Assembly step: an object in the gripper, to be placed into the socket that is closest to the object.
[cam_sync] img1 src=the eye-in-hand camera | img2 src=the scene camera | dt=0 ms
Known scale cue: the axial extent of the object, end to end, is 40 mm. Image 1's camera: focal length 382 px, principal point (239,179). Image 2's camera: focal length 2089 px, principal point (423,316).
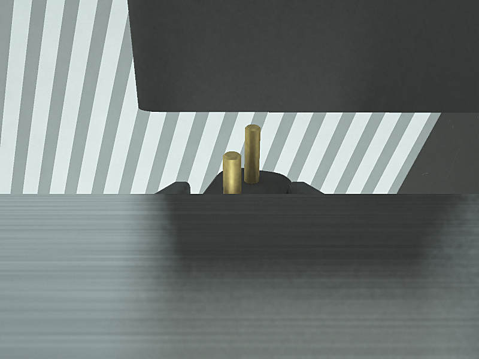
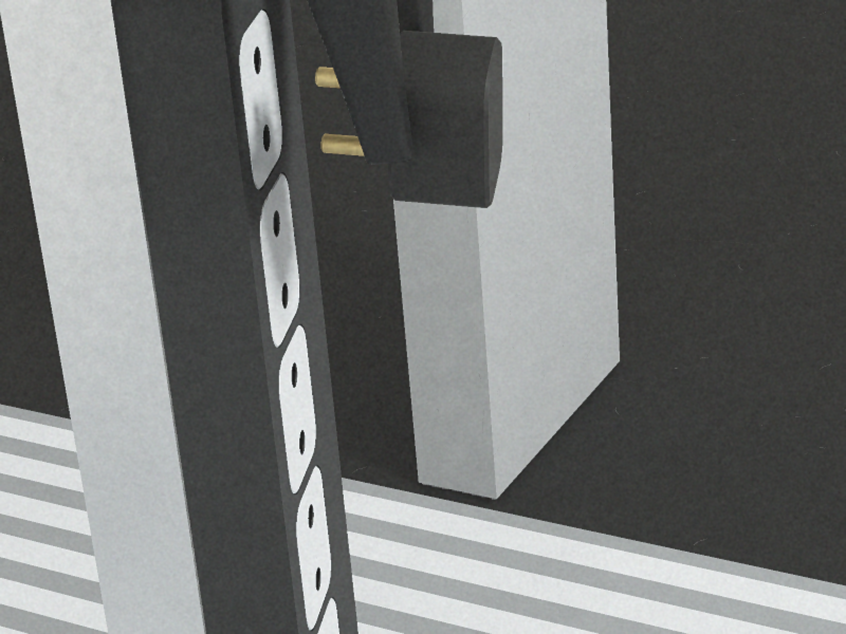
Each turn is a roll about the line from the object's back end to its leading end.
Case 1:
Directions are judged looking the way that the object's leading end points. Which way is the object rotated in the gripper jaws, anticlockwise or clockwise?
Anticlockwise

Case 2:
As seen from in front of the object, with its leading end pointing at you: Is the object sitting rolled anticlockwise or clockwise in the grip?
Clockwise
